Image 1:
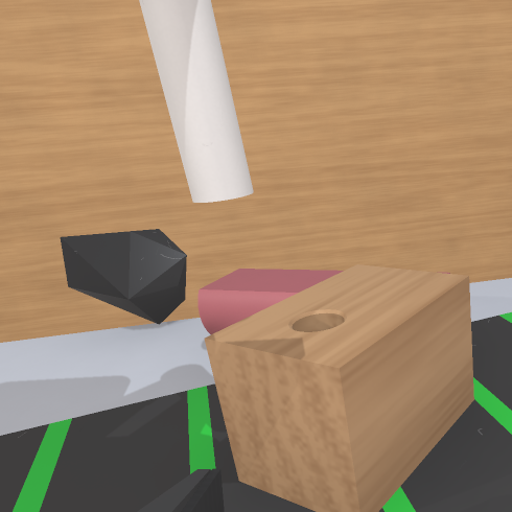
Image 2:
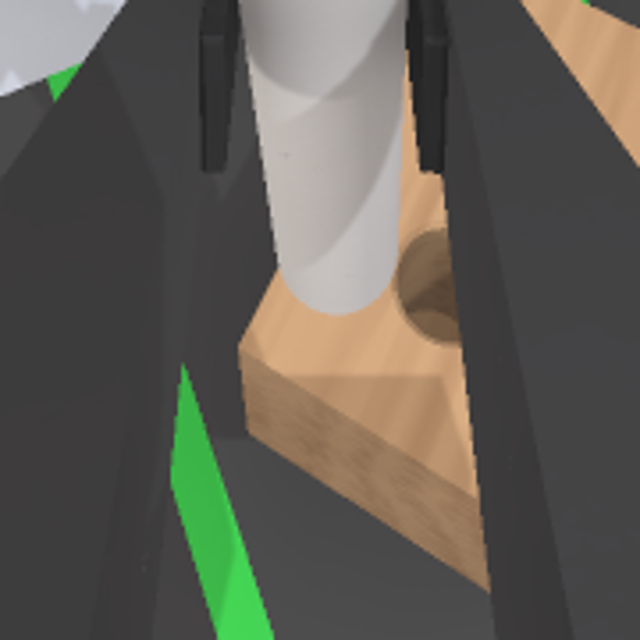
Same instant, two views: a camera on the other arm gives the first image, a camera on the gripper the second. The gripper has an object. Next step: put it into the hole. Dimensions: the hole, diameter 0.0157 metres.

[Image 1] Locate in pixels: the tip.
(223, 196)

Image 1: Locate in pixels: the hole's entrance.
(318, 320)

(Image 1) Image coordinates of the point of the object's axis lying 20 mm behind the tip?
(203, 115)

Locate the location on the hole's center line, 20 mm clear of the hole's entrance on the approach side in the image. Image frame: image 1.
(308, 256)

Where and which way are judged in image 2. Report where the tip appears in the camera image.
(337, 246)

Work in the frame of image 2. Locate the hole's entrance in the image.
(448, 281)

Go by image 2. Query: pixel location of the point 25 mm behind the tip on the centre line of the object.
(333, 169)

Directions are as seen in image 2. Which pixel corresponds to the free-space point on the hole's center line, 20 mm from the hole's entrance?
(459, 234)

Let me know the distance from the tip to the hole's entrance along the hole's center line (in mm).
39.5

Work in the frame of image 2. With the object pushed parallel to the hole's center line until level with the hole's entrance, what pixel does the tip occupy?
(332, 339)

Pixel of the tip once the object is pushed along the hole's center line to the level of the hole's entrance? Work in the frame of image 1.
(252, 334)

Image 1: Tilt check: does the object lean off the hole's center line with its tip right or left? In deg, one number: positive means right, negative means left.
2

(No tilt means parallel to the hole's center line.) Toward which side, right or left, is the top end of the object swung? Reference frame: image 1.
left

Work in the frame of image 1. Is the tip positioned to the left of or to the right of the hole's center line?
Left

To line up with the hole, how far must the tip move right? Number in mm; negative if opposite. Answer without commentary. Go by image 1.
19.3

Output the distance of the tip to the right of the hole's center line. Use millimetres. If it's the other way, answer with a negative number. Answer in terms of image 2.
-15.7

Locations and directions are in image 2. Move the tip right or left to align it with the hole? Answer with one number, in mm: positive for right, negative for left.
15.7
